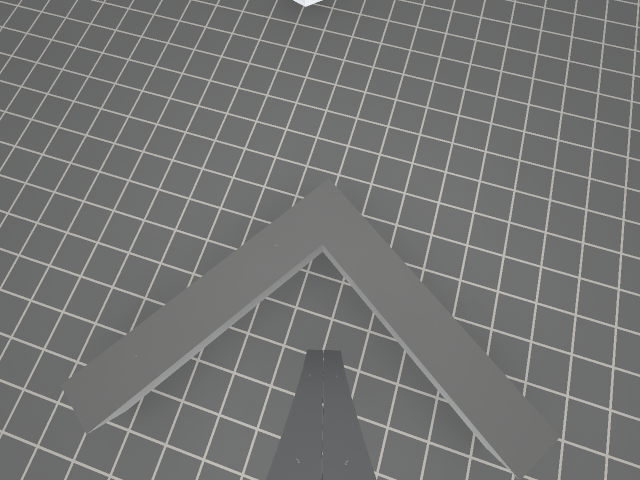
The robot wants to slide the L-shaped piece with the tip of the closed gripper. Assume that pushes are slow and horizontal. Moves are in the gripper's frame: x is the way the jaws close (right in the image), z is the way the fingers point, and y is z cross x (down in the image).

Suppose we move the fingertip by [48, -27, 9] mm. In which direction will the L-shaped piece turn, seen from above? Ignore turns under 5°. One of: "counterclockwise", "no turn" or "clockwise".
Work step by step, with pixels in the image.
The push goes from [323, 368] to [447, 292].
In the image, it goes mostly right.
The center of mass is at [312, 309].
The push's line passes below the center of mass.
Pushing right, below the center of mass, turns it counterclockwise.
Answer: counterclockwise

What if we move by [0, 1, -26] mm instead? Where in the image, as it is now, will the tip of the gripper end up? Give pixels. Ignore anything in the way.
[322, 430]
